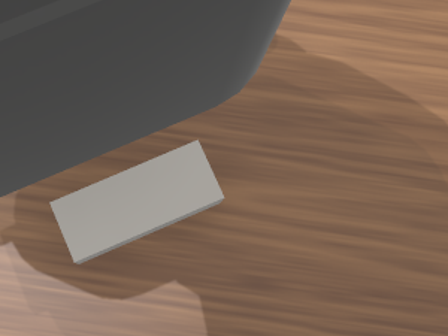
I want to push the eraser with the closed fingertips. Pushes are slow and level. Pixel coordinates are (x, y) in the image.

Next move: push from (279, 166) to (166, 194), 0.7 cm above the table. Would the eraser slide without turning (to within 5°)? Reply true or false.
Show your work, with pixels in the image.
In the image, it goes mostly left.
The center of mass is at (137, 202).
The push's line passes through the center of mass.
Pushing left, through the center of mass, slides it with almost no turn.
Answer: true
